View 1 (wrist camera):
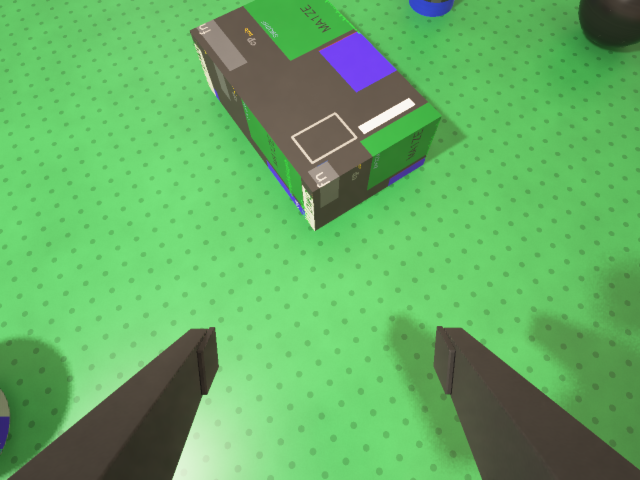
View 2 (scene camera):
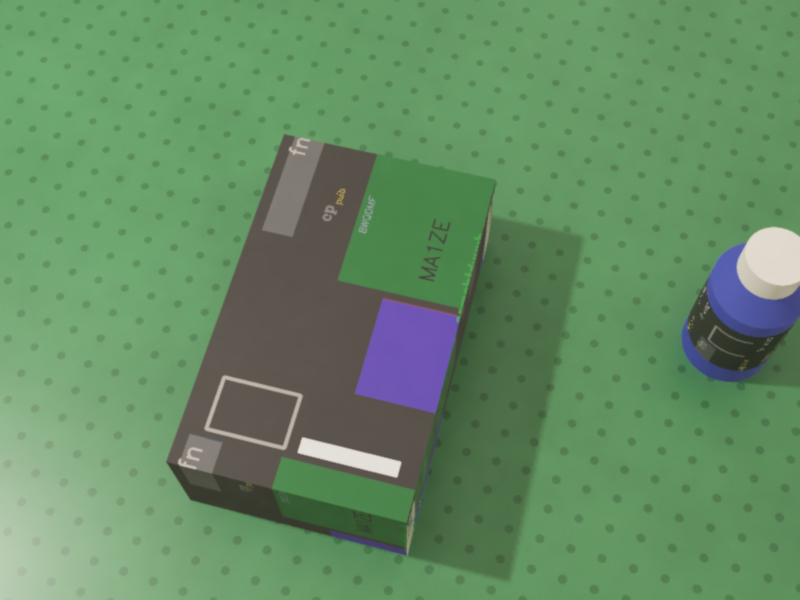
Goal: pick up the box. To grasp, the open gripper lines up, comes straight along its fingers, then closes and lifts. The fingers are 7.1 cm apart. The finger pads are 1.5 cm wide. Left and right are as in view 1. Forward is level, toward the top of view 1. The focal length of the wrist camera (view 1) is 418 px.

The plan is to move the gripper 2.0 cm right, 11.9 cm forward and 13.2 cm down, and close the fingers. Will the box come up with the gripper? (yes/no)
no

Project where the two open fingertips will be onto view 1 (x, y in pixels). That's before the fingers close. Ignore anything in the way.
(304, 208) and (401, 208)

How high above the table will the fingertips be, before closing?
1.8 cm
